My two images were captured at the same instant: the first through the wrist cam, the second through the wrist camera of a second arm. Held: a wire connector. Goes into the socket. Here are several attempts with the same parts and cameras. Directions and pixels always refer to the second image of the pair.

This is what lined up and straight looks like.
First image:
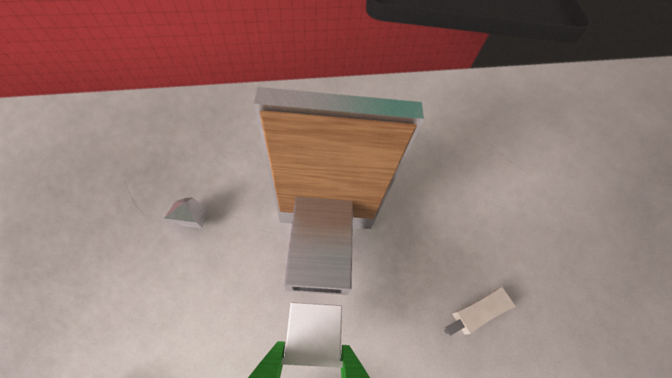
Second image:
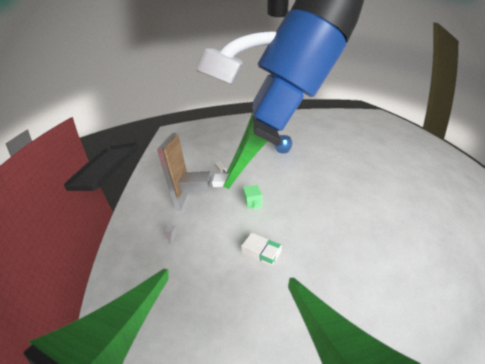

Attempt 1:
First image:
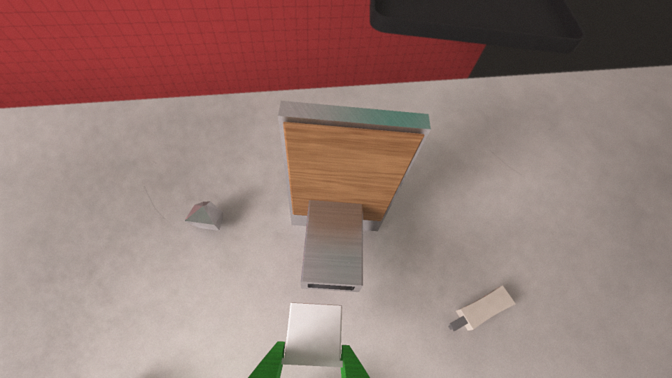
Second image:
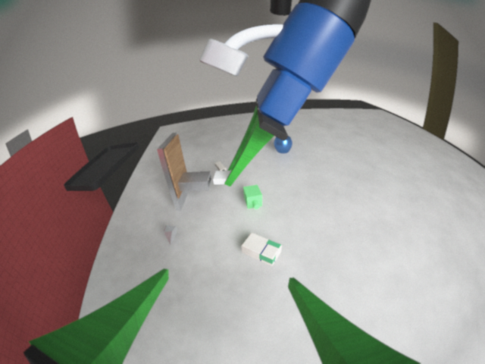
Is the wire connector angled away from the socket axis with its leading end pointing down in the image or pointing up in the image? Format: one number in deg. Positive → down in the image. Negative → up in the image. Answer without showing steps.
-0.3

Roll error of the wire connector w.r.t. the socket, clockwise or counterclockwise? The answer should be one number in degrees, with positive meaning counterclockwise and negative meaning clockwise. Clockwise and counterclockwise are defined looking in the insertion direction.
0.0

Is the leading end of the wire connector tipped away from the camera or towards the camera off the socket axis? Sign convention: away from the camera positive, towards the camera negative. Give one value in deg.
-0.4

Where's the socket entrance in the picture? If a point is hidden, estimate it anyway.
[209, 180]

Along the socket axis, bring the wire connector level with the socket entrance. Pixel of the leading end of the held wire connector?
[207, 177]

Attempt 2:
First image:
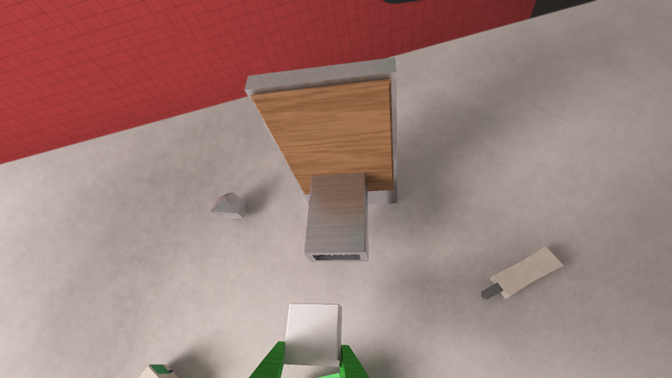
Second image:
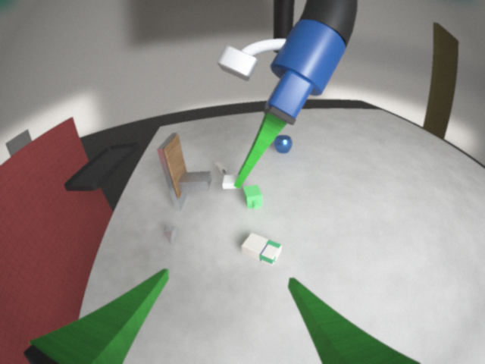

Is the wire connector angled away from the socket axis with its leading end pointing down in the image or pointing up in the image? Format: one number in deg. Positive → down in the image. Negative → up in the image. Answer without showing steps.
0.5

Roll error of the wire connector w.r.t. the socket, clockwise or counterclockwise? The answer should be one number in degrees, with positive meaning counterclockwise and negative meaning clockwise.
0.4

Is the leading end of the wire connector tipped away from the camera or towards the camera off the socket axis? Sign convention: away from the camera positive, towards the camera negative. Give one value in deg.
0.0

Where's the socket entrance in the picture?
[209, 180]

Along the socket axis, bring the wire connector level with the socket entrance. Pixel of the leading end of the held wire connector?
[208, 182]

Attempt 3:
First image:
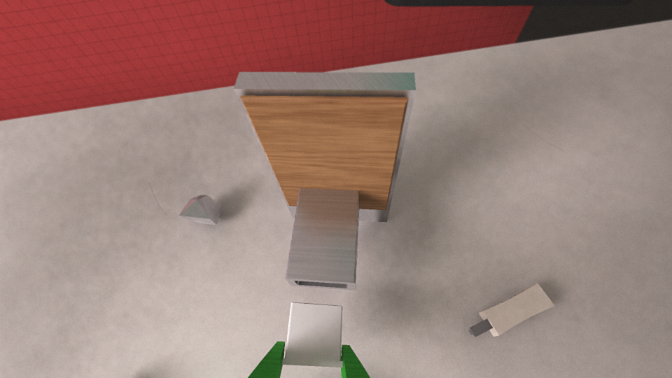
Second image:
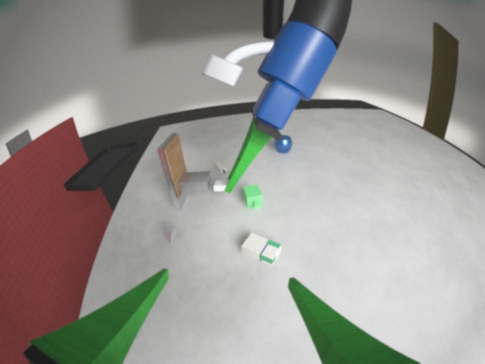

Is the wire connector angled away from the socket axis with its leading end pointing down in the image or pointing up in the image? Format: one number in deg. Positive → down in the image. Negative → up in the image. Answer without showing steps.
1.1

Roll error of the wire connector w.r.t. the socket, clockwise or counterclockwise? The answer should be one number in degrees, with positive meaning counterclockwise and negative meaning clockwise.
-12.3

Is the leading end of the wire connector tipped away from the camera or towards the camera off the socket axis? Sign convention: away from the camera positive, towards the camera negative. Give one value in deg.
-1.5

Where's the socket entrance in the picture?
[209, 180]

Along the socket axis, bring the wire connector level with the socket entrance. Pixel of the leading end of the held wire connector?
[210, 185]

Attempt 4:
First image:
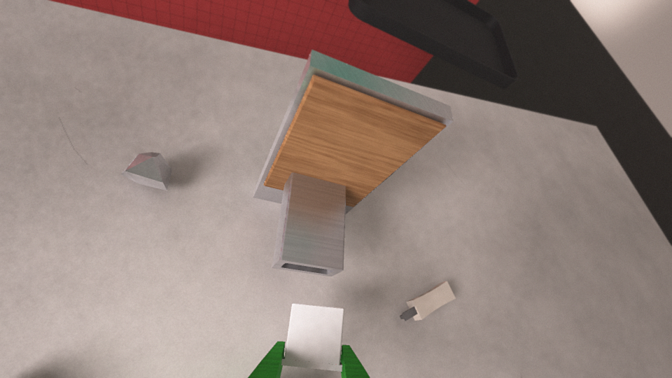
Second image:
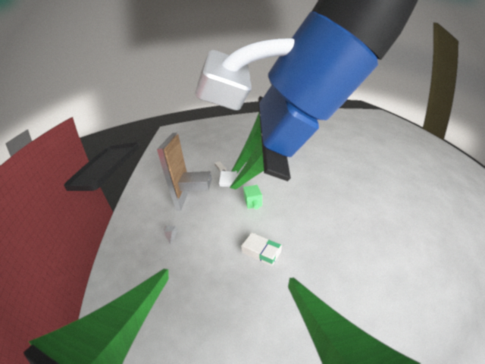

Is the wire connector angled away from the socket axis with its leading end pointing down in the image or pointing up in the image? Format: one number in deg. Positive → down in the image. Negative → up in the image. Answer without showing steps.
-5.3

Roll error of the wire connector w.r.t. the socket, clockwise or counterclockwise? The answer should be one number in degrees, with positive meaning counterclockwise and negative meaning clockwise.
21.5

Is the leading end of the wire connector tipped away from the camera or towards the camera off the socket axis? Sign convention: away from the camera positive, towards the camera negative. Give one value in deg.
-3.0

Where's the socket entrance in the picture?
[209, 180]

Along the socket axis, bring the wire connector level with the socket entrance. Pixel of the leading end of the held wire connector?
[210, 178]

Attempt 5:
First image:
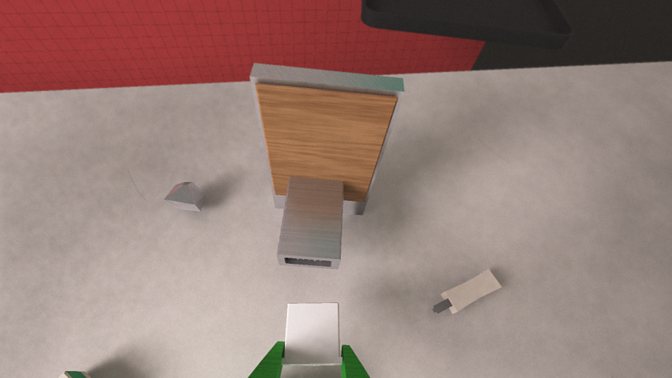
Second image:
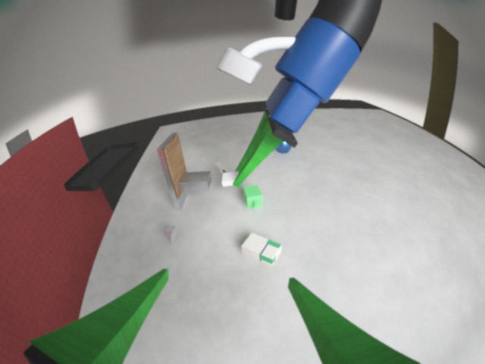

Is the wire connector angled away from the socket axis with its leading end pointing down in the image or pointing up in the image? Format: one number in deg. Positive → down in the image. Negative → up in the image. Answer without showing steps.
3.9

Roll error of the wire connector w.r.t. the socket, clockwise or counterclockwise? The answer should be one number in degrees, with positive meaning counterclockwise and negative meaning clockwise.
4.3

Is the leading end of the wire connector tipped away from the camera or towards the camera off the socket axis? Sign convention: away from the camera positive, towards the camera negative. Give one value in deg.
-1.7

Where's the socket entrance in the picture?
[209, 180]

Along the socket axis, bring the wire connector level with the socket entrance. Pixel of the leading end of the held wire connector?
[210, 180]
